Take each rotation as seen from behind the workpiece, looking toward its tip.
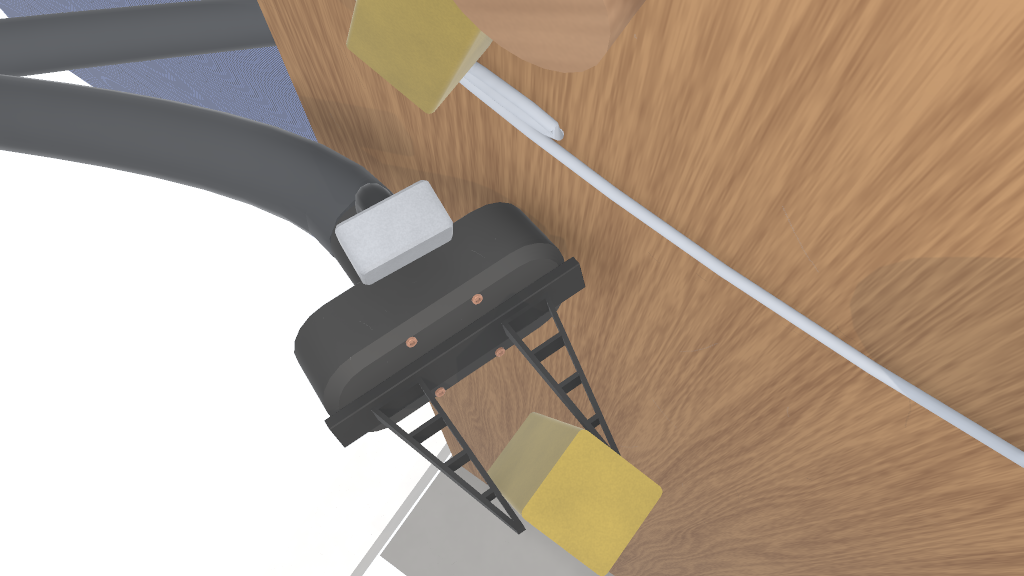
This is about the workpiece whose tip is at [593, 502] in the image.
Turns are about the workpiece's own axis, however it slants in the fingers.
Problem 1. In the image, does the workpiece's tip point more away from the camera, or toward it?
Toward

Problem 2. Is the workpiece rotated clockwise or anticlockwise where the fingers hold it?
Clockwise

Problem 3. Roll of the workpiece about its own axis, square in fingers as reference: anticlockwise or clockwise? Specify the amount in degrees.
Clockwise, 19 degrees
